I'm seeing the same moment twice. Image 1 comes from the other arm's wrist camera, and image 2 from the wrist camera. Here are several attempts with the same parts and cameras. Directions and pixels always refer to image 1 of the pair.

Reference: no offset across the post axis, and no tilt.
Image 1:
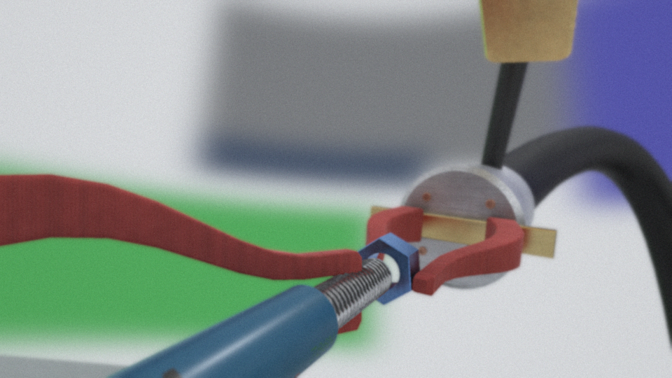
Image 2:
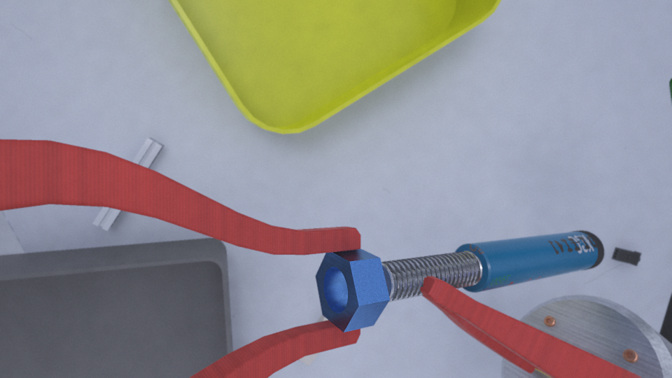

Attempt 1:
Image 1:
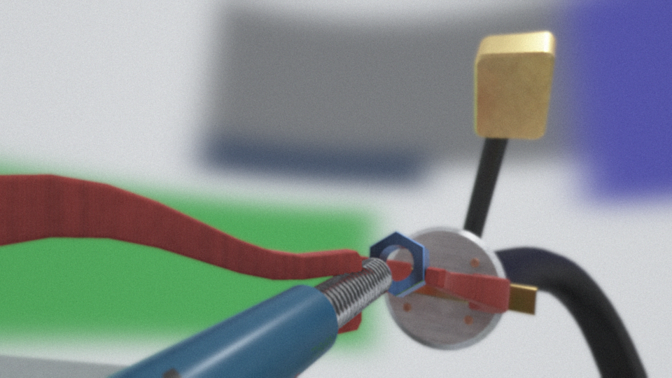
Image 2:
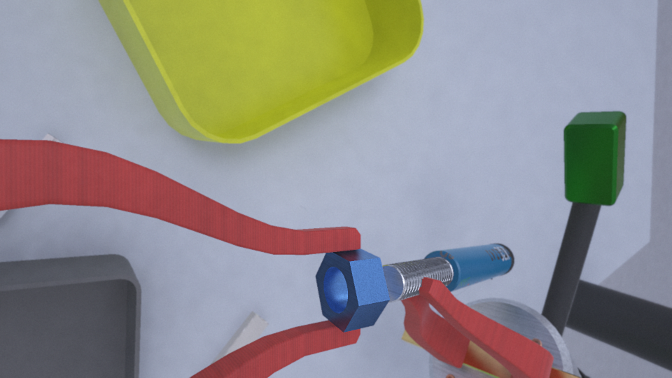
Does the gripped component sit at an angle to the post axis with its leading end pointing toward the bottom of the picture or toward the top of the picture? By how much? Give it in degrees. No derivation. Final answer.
19 degrees up

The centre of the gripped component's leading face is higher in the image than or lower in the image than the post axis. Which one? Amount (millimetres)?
1.0 mm higher

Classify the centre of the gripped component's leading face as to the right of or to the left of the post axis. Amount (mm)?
1.5 mm right

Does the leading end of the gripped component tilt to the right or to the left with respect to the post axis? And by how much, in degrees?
5 degrees right
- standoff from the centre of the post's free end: 14.2 mm

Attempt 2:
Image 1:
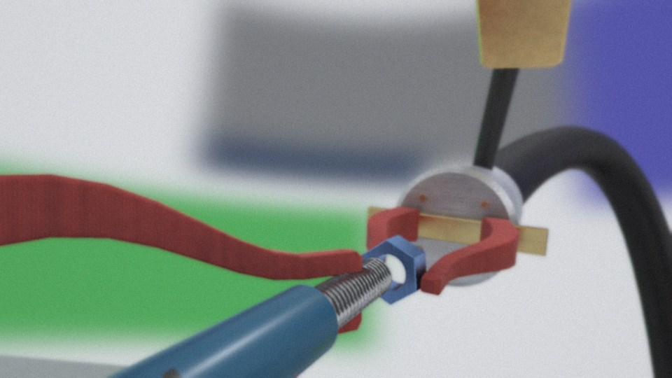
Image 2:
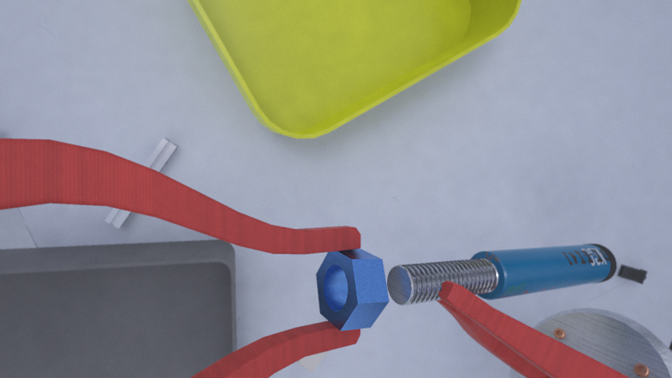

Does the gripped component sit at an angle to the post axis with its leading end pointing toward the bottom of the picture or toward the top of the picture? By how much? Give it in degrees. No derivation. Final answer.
1 degree up

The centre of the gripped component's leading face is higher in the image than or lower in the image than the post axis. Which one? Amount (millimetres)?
1.7 mm lower

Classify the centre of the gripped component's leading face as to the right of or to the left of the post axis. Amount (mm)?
0.1 mm right

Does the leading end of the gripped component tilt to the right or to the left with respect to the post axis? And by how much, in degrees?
3 degrees left
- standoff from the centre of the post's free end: 10.7 mm

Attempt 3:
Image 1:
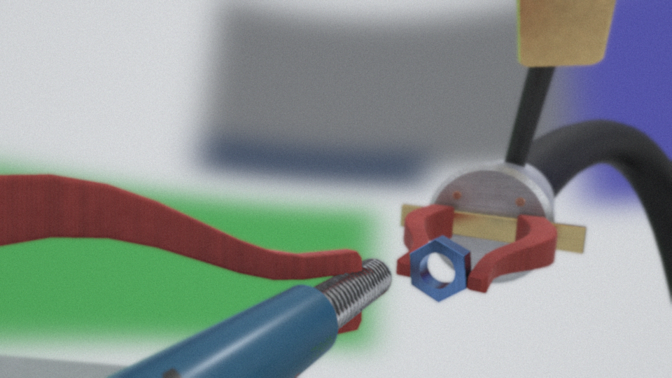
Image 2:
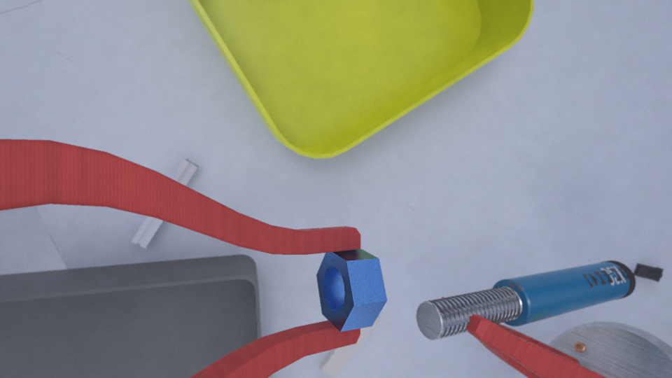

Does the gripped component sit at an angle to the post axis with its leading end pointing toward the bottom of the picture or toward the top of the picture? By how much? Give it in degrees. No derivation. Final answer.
3 degrees up

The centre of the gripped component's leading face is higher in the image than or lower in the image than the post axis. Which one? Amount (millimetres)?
2.3 mm lower

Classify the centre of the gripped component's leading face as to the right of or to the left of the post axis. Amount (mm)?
13.3 mm right

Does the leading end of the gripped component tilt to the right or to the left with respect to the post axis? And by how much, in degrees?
0 degrees
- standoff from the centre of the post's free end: 22.7 mm
